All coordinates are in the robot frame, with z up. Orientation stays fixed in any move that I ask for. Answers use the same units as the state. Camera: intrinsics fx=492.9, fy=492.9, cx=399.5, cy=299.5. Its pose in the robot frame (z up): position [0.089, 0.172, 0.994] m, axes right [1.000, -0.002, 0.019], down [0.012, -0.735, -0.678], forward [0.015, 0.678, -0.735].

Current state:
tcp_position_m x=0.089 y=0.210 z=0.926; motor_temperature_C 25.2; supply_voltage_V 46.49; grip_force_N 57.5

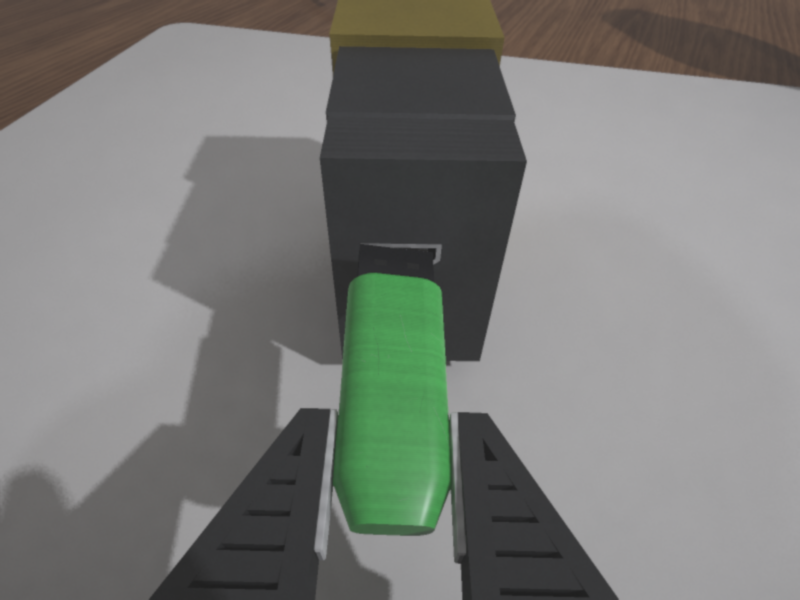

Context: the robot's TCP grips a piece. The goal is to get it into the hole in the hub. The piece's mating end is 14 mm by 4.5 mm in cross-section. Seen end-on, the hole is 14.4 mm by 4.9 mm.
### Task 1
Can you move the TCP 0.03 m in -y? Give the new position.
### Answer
x=0.089 y=0.180 z=0.926
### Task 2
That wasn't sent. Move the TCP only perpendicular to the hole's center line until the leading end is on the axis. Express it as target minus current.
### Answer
x=0.001 y=0.000 z=-0.004
